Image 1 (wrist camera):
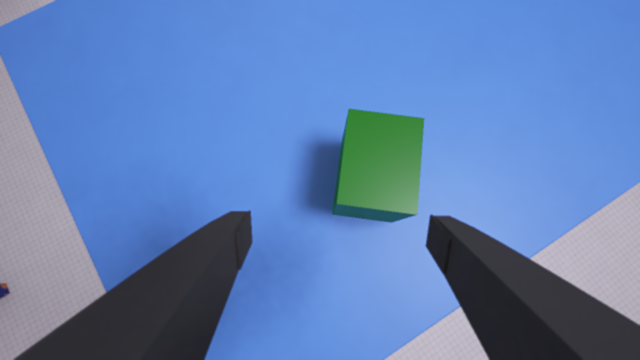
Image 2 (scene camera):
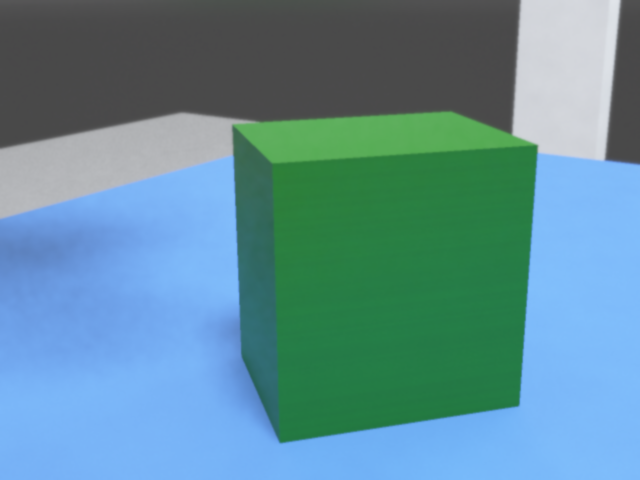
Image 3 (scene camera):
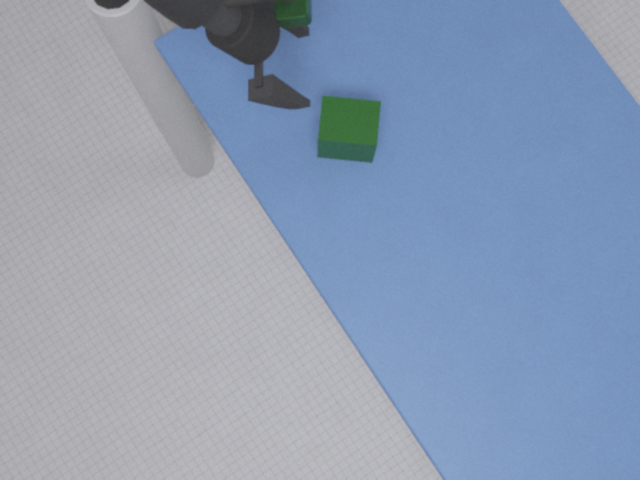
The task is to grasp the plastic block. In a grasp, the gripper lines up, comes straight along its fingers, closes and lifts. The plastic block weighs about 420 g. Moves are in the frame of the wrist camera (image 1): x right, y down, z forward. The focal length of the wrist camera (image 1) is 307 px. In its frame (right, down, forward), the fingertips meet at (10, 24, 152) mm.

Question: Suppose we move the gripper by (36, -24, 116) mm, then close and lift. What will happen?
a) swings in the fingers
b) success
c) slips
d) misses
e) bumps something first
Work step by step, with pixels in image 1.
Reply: Open fingertips: (322, 178) and (422, 180)
Their height above the table: 68 mm
Way in: clear.
The fingers overlap it by 28 mm from their tips.
Width at the pads: 67 mm
Once gripped, the pads press on it about 5° from head-on.
Weight: about 420 g
Center of mass: (372, 172)
The pads can hold that.
Answer: b

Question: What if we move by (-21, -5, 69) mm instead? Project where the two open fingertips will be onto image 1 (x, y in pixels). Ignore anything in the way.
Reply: (243, 205) and (364, 207)

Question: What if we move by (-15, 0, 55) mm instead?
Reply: (247, 214) and (376, 217)
